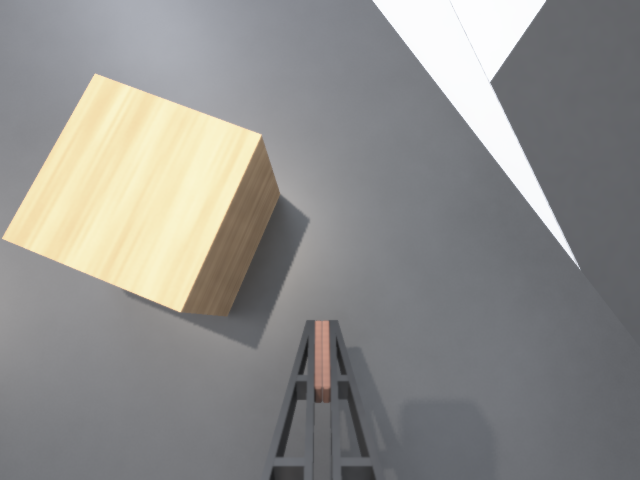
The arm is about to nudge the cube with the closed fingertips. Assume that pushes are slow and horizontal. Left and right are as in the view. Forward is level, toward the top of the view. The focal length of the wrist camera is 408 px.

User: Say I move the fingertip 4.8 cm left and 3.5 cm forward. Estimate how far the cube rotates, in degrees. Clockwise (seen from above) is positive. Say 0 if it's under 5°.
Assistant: 0
